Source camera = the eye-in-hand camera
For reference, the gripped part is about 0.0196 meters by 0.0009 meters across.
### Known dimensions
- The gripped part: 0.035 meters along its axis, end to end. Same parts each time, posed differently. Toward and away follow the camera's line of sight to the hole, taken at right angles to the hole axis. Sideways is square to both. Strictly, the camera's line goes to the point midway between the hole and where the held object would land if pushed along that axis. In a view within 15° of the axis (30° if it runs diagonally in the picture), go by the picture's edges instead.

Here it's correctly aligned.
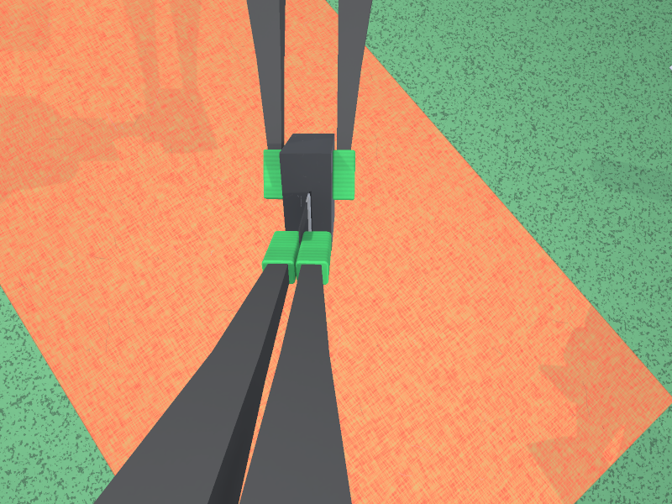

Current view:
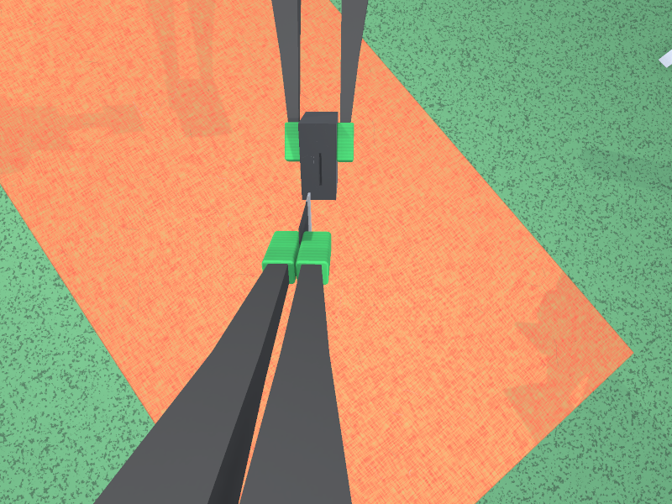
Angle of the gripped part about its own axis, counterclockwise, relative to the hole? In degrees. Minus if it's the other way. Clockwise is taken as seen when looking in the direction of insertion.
0

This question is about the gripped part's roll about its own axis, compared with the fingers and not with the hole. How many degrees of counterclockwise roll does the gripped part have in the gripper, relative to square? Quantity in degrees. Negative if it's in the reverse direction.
0

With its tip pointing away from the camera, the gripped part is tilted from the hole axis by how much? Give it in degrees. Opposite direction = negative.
0
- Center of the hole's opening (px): (320, 169)
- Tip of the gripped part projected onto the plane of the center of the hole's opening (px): (320, 169)
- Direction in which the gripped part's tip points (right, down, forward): [0.03, -0.51, 0.86]
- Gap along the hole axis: 0.0646 m

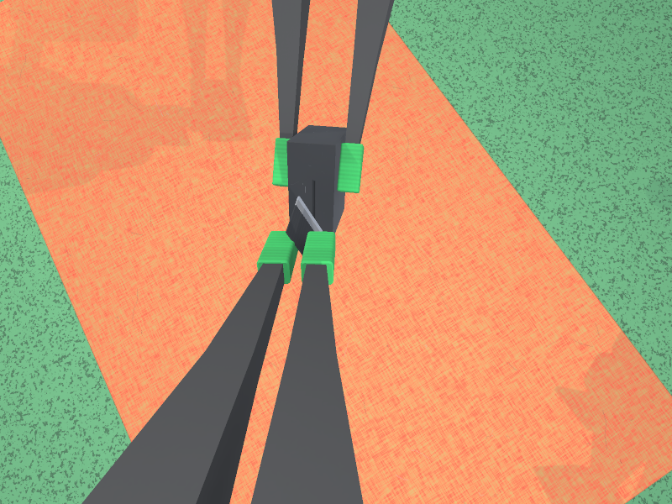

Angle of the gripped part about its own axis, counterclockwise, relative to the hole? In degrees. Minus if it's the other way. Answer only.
33

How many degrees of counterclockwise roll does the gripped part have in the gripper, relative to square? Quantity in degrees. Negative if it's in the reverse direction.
31
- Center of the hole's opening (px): (313, 201)
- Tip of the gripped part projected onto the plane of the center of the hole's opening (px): (314, 206)
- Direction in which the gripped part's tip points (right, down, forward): [0.03, -0.49, 0.87]
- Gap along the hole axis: 0.0094 m

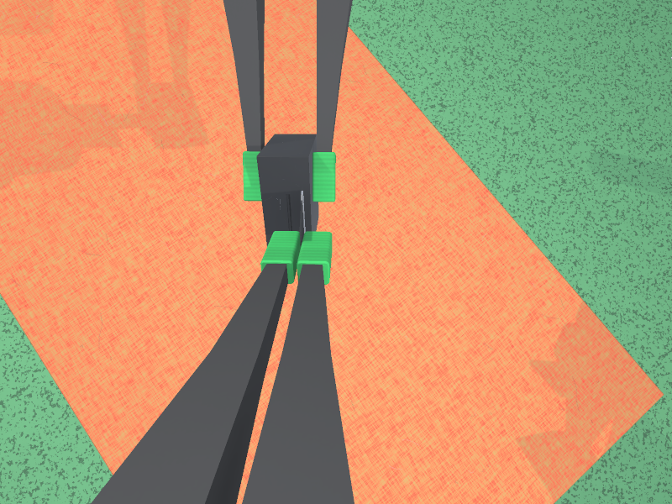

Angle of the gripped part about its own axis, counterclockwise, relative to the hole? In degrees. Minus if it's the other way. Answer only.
0

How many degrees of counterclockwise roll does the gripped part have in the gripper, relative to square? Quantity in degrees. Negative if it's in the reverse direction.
0

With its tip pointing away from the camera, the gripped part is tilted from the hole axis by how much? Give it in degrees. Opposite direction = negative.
0
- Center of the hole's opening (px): (289, 215)
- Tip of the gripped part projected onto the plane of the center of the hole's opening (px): (303, 210)
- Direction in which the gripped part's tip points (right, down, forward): [-0.06, -0.54, 0.84]
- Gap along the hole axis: 0.0005 m

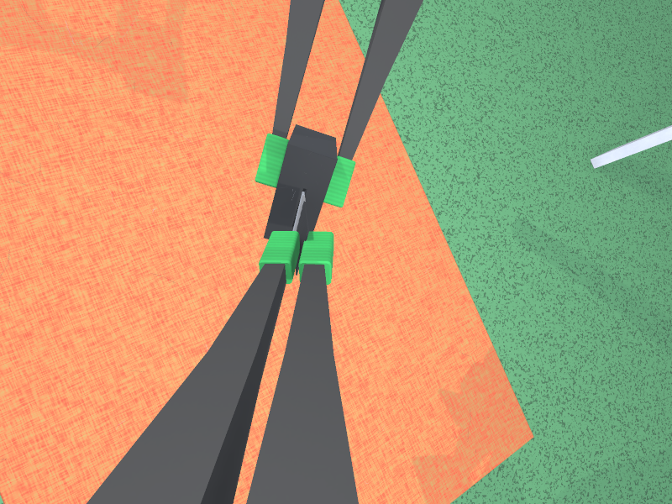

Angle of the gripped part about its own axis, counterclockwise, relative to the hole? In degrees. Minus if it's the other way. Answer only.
3

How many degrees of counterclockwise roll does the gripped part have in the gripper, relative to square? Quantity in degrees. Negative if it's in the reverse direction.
-16

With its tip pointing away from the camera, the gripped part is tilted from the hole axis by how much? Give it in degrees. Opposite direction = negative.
-1
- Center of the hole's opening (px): (298, 209)
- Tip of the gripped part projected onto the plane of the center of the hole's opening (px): (298, 208)
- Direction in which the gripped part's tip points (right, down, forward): [-0.13, -0.53, 0.84]
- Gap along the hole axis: 0.0029 m

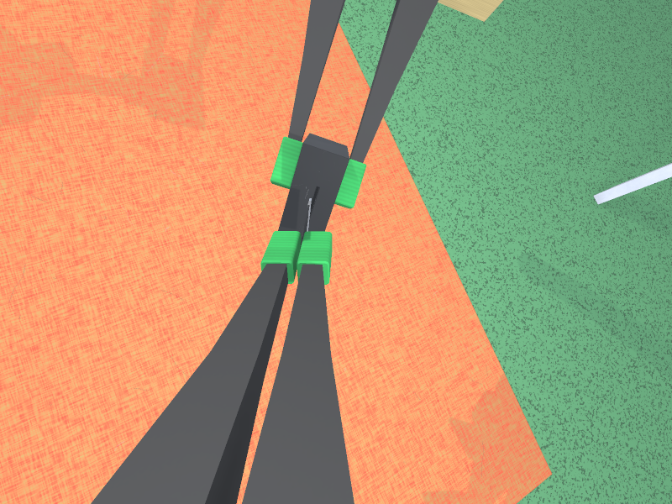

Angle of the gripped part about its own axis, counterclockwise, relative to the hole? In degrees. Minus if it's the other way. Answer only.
11

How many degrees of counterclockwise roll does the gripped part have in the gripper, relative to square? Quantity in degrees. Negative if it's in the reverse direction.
-7

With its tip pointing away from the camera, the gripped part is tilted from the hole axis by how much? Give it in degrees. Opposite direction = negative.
0
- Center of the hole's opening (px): (311, 206)
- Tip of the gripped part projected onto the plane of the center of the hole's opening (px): (309, 212)
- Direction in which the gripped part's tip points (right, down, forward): [0.01, -0.42, 0.91]
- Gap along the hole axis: 0.0088 m

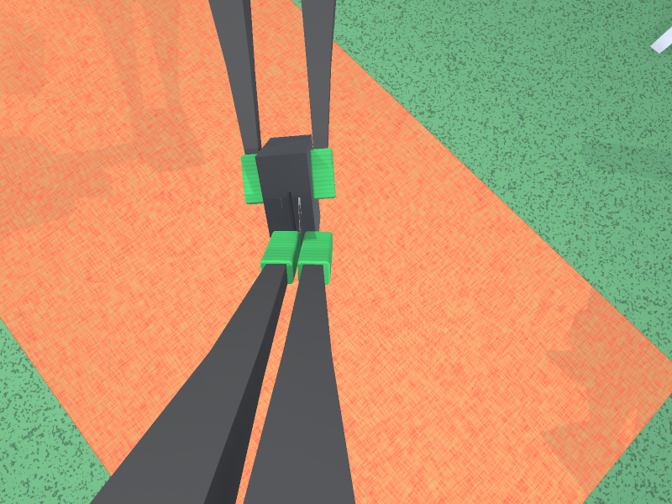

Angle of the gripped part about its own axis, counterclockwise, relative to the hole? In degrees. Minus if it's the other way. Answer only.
-4

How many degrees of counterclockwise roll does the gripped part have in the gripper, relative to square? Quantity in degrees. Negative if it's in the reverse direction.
0

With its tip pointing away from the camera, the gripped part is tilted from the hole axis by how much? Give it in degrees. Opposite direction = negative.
5
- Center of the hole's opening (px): (292, 213)
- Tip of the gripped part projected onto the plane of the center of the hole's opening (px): (300, 216)
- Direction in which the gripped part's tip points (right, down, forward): [-0.12, -0.43, 0.90]
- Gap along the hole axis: 0.0021 m

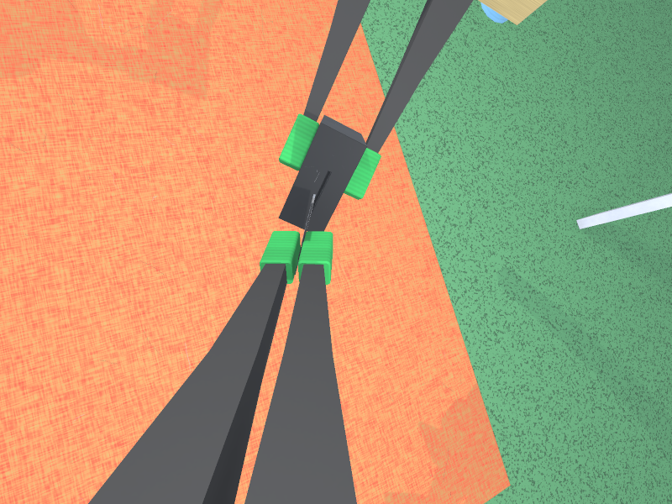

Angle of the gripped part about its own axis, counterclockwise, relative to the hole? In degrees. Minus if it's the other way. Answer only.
11

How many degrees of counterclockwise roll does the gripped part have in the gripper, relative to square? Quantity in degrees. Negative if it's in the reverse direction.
-15

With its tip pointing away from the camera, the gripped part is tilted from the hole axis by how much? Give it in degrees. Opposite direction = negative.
-4
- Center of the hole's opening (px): (320, 192)
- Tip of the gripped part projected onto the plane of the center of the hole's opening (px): (310, 212)
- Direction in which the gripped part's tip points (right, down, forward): [0.03, -0.49, 0.87]
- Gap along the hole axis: 0.0029 m
